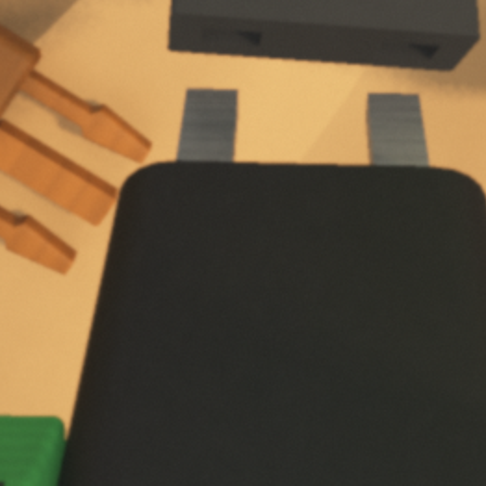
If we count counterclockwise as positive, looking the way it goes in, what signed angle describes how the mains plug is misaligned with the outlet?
7°

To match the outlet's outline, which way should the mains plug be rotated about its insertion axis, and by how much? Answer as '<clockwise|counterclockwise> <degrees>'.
clockwise 7

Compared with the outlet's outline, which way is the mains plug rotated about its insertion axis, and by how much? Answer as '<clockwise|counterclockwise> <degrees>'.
counterclockwise 7

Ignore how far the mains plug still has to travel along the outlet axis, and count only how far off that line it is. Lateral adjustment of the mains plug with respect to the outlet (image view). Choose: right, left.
Right

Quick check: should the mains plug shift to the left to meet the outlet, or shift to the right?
It should shift to the right.

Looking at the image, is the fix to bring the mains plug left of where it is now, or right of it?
The fix is to bring it right.

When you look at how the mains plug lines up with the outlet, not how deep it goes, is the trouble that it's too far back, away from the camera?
Yes

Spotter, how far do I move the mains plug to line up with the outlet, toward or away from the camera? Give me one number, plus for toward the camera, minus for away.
+3 mm

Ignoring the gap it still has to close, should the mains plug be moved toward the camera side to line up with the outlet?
Yes

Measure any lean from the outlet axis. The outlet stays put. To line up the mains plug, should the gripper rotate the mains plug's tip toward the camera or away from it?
Rotate the tip 30° toward the camera.

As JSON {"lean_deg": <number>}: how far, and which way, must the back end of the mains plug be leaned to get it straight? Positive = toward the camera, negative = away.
{"lean_deg": -30}

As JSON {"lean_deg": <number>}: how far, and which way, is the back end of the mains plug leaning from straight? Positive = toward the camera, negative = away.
{"lean_deg": 30}
